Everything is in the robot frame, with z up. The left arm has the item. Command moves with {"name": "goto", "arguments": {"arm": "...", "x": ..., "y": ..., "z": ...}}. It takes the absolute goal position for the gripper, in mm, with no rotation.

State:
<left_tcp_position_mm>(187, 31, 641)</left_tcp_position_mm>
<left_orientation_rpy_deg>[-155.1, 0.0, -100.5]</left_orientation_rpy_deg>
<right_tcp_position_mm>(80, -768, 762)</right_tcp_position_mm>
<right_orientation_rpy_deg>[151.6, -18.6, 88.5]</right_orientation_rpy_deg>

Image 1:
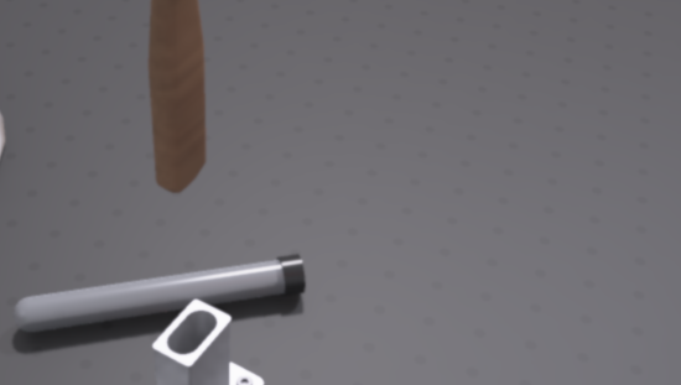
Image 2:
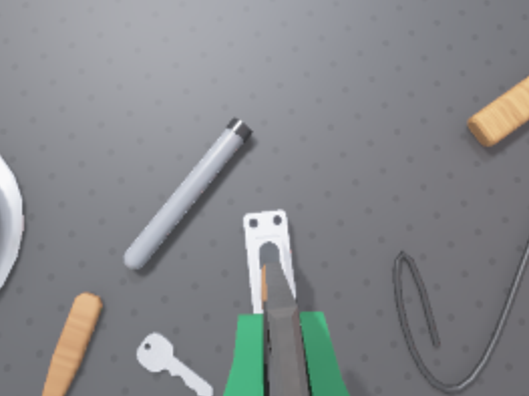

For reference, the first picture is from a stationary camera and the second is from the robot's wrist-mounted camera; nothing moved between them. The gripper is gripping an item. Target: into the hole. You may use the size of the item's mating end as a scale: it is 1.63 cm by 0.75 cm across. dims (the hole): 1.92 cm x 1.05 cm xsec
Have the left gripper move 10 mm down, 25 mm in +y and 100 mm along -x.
{"name": "goto", "arguments": {"arm": "left", "x": 87, "y": 56, "z": 631}}
